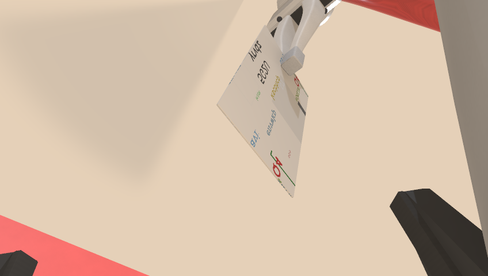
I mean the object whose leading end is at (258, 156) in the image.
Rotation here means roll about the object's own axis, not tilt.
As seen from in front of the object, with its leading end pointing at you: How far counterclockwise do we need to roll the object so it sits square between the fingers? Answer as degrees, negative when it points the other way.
+9.3
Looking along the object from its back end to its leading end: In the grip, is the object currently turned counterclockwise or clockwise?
Counterclockwise
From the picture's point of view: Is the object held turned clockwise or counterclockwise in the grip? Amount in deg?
Clockwise, 9.3°
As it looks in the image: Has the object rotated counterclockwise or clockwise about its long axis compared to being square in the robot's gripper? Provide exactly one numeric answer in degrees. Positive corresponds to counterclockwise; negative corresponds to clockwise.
-9.3
